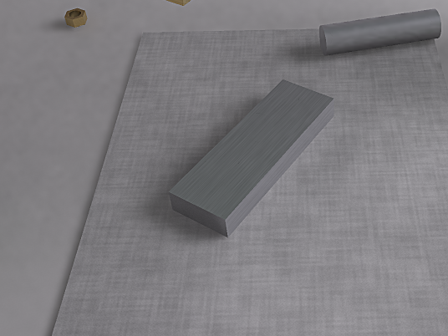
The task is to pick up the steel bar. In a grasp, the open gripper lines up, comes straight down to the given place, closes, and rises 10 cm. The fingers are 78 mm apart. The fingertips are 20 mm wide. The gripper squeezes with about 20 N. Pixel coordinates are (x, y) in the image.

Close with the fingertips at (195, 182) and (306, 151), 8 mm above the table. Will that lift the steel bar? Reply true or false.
false
